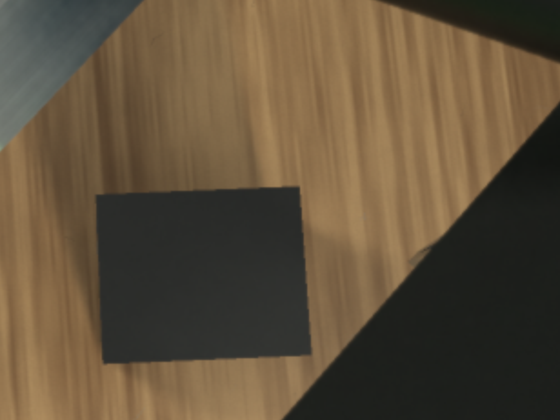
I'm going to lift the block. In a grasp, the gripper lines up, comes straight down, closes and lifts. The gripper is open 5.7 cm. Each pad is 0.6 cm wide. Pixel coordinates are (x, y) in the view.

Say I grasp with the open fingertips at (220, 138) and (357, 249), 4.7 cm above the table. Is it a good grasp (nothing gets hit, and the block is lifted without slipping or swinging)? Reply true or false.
false
